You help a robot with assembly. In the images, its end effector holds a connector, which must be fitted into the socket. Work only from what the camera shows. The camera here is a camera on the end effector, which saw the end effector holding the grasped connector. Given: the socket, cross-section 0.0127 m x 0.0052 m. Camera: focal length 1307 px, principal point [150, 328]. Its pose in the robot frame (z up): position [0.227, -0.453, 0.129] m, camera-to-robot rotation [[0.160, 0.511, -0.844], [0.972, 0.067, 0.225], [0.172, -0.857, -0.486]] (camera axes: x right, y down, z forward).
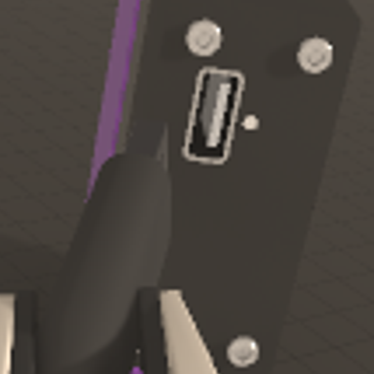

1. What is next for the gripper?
Swing the connector's back end 15° right and 6° closer to the camera, pivoting on its tip. Turn it 10° clockwise, as seen from its back end. Move the connector 10 mm right and 1 mm closer to the camera. Then guide it straight in.
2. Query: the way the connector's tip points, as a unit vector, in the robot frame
[-0.94, 0.30, 0.18]
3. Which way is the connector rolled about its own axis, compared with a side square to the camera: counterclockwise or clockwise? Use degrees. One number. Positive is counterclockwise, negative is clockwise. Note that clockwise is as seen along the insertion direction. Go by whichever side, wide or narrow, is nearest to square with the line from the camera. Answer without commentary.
17
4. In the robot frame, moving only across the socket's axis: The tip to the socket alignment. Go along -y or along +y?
+y
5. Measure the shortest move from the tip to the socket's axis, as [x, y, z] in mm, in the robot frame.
[0.9, 8.4, 4.7]
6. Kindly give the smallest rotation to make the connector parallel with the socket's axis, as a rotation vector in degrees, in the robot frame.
[-1, -10, 12]
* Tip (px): [151, 157]
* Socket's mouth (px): [213, 116]
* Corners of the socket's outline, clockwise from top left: [204, 71], [240, 77], [222, 160], [187, 155]
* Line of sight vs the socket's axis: 22°
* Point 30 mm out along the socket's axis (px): [236, 204]
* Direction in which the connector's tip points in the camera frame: [0.17, -0.61, 0.77]
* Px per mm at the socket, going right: 7.0
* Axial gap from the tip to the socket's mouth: 7 mm
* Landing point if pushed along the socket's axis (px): [149, 139]
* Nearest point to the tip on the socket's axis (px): [218, 134]
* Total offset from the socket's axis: 10 mm
